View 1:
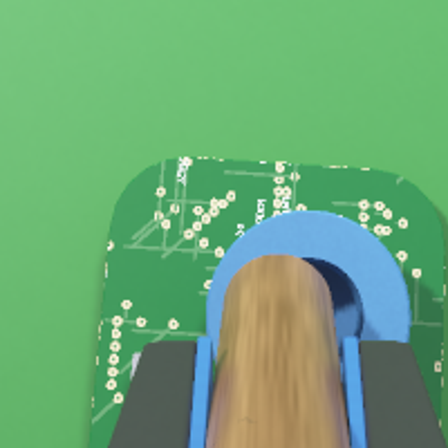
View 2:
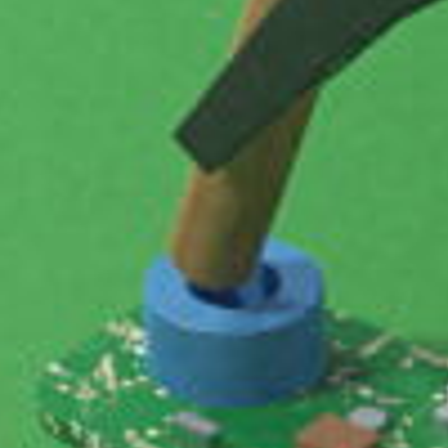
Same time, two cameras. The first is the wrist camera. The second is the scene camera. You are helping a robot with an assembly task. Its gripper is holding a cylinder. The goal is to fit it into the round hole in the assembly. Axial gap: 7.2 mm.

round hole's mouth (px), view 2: [233, 282]
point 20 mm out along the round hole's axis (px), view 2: [231, 177]
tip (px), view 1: [277, 307]
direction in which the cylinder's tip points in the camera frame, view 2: [-0.25, 0.68, 0.69]
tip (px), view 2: [212, 255]
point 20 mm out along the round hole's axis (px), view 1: [314, 315]
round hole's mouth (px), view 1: [308, 315]
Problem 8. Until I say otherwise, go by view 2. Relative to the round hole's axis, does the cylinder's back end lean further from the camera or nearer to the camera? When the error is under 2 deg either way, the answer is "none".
nearer
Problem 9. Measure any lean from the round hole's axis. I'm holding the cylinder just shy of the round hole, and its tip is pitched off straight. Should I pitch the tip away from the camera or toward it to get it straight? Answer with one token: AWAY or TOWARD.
TOWARD
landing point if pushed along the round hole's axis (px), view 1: [276, 308]
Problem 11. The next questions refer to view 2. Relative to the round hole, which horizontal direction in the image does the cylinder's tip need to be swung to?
Right
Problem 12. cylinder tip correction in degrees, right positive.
15
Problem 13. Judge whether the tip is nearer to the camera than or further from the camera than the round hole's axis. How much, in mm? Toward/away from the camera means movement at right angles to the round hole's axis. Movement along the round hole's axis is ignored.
nearer, 3.1 mm
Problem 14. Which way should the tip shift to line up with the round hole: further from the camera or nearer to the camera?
further
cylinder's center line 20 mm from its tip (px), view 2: [242, 167]
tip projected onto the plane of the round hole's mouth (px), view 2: [213, 293]
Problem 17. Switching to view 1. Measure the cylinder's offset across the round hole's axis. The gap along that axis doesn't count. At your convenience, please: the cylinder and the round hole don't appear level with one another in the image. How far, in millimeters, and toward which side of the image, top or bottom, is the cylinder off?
Toward the top, 1.0 mm
